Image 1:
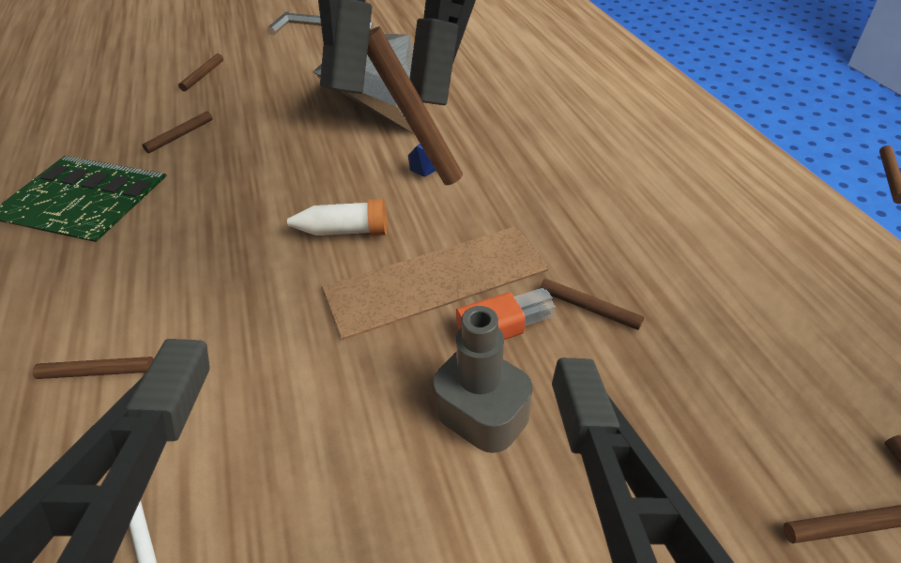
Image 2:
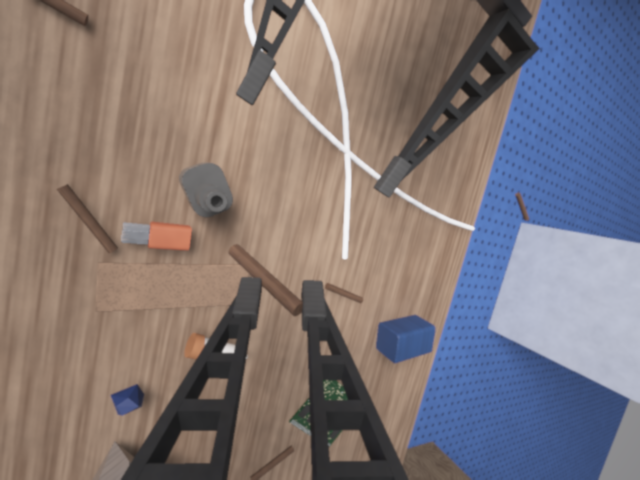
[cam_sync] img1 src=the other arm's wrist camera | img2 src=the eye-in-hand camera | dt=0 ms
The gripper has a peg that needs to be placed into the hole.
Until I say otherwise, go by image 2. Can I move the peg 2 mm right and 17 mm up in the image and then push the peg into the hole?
No. Tilt the peg's back end 17° left and 19° up in the image, pivoting on its tip. Then make that move, and slide it straight in.
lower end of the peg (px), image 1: [453, 178]
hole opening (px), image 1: [479, 318]
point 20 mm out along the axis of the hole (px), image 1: [479, 275]
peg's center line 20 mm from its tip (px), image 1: [419, 119]
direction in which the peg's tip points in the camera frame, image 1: [0.45, 0.70, 0.55]
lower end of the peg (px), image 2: [234, 250]
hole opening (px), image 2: [217, 201]
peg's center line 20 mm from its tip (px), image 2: [260, 273]
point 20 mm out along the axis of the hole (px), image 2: [225, 206]
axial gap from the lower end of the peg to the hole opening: 45 mm
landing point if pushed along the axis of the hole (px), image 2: [215, 230]
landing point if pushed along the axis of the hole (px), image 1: [457, 285]

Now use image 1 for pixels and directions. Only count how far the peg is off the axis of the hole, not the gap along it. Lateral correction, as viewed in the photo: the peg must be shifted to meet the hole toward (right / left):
Right

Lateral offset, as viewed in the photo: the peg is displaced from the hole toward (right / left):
Left
